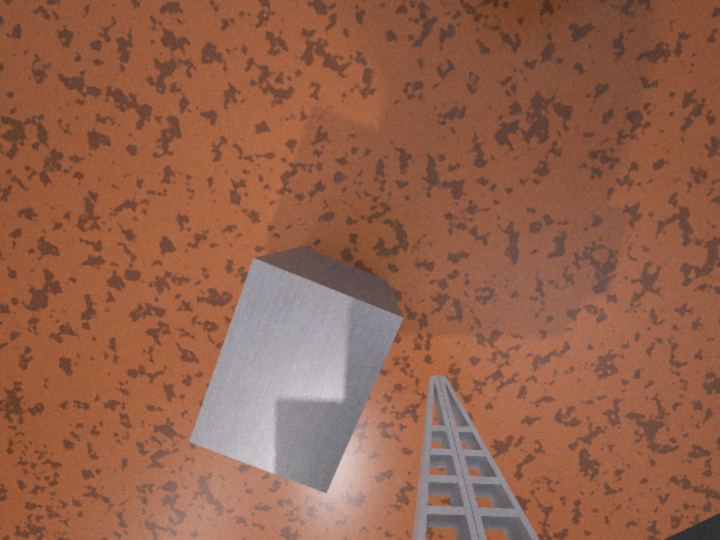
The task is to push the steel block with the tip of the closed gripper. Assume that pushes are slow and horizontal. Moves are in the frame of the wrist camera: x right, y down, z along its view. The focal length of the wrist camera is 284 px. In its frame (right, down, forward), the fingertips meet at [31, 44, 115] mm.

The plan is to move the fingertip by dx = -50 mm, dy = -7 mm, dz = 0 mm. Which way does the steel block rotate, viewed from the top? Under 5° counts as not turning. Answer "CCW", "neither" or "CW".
CW

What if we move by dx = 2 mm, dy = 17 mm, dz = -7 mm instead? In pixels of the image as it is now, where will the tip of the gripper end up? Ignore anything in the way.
[448, 429]
